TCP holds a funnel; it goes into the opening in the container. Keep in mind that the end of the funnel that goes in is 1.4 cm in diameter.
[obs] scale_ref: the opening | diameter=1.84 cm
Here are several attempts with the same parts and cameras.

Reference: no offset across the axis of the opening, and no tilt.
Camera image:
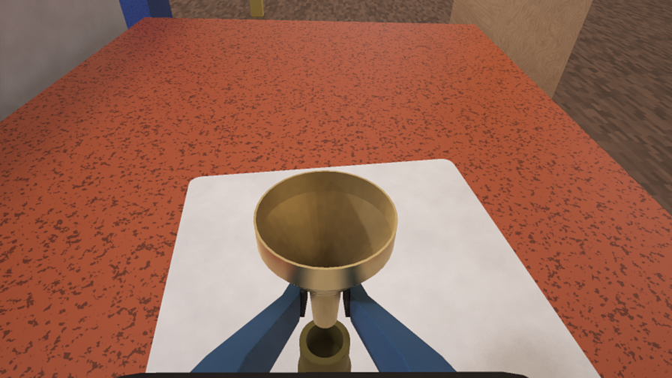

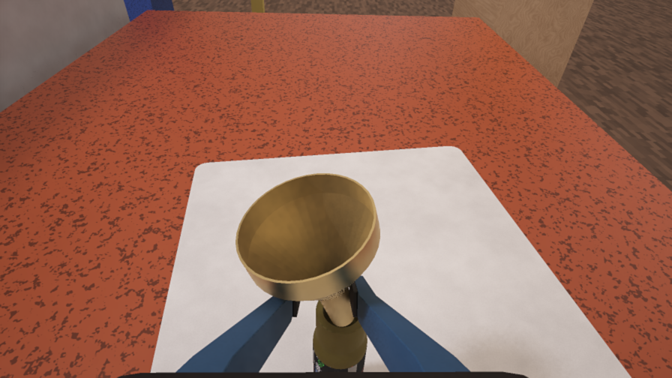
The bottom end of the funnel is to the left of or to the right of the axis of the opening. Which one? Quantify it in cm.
0.05 cm right
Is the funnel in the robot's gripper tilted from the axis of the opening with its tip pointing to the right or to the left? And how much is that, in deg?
14° right
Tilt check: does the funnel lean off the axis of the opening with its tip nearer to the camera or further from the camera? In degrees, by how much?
4° further
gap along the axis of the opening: 0.53 cm
